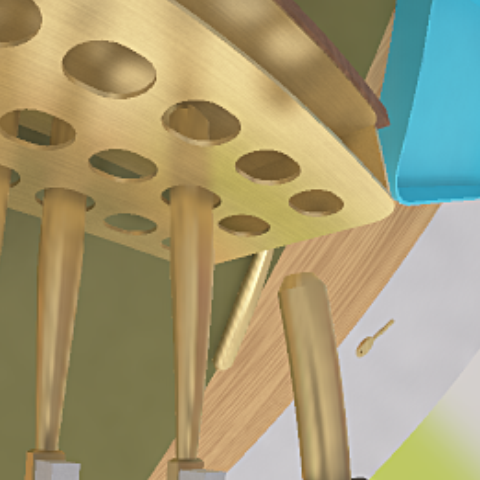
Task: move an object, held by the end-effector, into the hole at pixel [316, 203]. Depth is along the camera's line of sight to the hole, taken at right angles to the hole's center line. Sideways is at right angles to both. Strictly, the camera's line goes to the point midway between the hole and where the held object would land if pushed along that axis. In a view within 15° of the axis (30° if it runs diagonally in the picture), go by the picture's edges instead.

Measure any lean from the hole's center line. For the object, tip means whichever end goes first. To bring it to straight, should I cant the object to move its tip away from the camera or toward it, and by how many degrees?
Tip away from the camera, 10°

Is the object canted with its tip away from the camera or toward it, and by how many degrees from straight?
Tip toward the camera, 10°

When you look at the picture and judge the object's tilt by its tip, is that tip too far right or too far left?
The tip is too far left.

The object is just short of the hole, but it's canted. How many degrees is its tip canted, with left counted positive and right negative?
+8°

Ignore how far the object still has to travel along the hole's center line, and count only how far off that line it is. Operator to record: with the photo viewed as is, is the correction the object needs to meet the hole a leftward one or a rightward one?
Rightward

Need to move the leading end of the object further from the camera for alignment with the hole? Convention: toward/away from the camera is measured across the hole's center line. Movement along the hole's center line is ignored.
yes

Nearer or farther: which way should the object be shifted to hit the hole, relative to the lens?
Farther

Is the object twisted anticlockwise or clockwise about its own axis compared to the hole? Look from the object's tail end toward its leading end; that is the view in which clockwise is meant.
anticlockwise

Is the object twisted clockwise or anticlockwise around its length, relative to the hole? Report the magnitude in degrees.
25 degrees anticlockwise
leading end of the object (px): (299,274)
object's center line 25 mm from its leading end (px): (314,366)
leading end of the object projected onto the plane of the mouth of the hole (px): (291,182)
